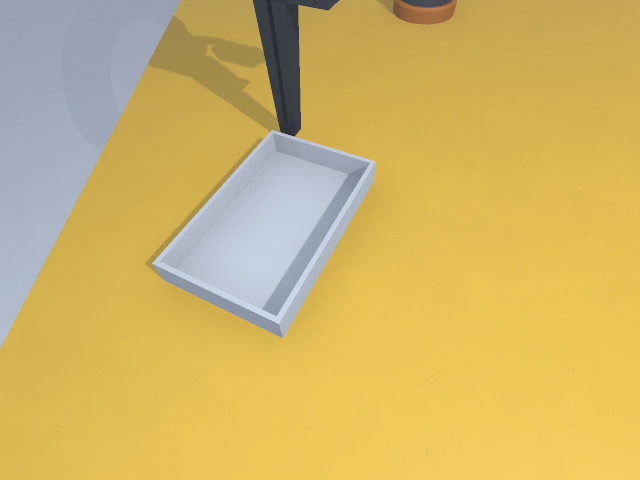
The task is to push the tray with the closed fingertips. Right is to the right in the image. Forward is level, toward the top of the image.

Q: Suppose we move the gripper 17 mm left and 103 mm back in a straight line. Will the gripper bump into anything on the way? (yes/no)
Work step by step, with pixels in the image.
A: Path of the gripper's tip: (290, 131) to (265, 208)
Height above the table: 8 mm to 8 mm
After 18 mm, a finger hits the tray at (275, 131).
Answer: yes
